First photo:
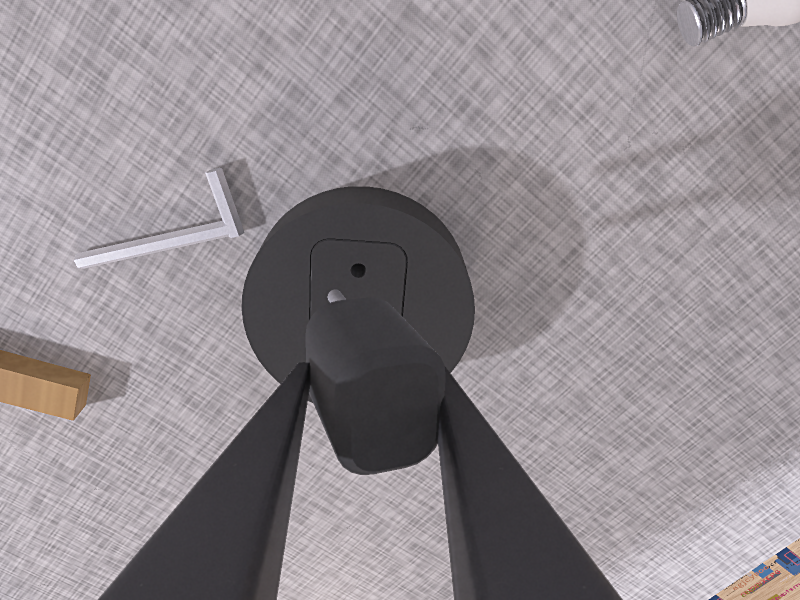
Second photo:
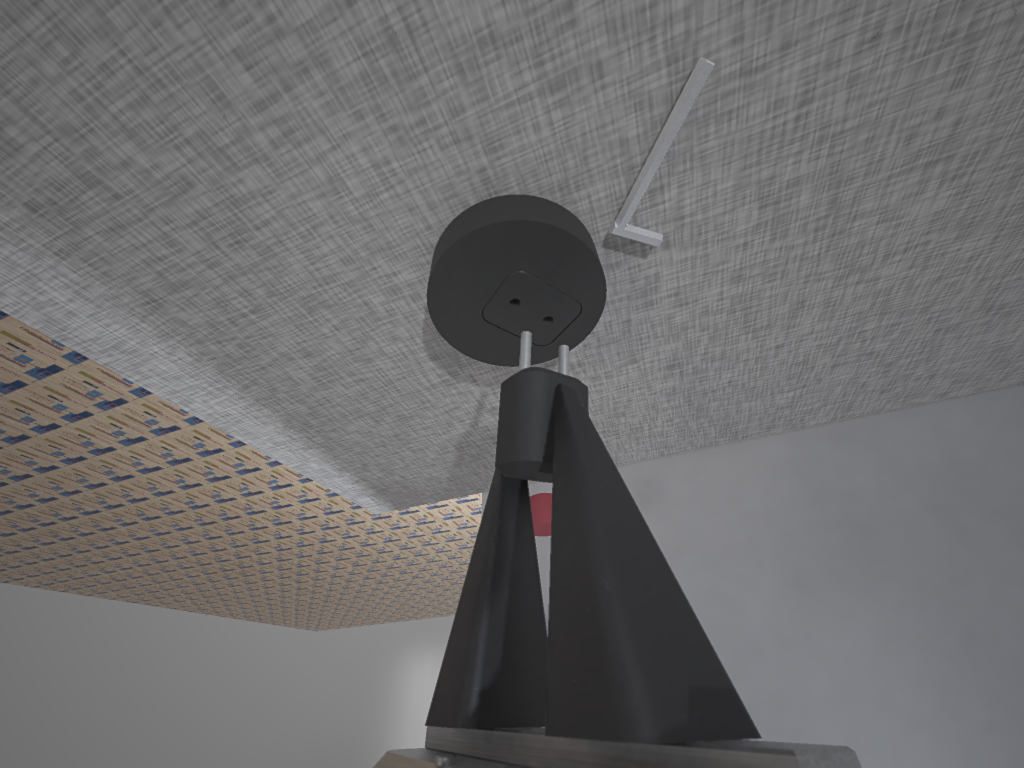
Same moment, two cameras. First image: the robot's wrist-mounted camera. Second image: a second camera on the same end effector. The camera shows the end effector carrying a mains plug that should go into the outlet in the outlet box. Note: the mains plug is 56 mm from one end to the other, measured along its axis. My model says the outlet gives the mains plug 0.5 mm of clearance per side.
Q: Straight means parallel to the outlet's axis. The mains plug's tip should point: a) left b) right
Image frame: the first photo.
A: b

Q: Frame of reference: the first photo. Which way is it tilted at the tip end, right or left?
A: left

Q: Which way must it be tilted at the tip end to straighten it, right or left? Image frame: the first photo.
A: right

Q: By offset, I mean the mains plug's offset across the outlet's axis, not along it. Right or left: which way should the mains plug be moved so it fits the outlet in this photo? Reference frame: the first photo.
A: right

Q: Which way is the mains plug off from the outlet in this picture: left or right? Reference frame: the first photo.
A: left

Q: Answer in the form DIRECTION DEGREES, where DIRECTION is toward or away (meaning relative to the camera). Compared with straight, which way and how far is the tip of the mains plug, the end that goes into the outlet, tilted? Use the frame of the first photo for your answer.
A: away 7.5

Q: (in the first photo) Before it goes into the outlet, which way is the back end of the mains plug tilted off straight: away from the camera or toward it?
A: The back end is tilted 7.5° toward the camera.

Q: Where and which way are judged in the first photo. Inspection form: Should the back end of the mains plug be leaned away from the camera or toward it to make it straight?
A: The back end should be leaned 7.5° away from the camera.

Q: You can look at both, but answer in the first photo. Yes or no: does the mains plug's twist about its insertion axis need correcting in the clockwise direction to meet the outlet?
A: Yes

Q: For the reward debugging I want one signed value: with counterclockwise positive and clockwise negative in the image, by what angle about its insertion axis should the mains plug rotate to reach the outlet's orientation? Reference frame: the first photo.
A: -2.1°
